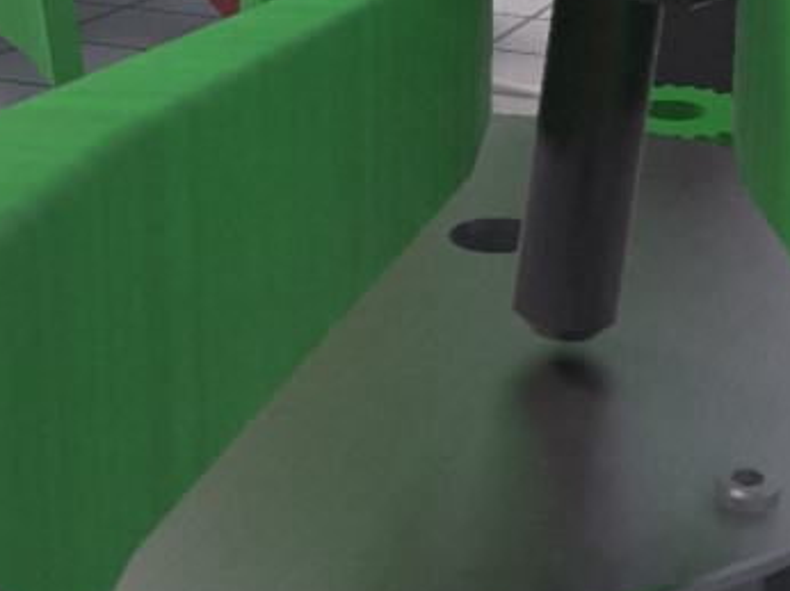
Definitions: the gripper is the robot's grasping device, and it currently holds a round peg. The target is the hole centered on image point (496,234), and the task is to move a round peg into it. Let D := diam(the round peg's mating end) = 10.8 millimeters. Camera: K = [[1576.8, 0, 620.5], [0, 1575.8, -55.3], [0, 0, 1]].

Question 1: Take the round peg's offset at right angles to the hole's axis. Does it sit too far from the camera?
No.

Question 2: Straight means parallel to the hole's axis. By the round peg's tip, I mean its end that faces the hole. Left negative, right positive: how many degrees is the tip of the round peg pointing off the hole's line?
-7°

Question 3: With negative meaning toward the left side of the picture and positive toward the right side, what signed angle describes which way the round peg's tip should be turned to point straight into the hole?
+7°

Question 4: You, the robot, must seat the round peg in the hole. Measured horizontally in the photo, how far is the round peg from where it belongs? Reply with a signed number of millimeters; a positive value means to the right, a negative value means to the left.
+7.2 mm

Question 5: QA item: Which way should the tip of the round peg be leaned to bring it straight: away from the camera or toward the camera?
The tip should be leaned 5° away from the camera.
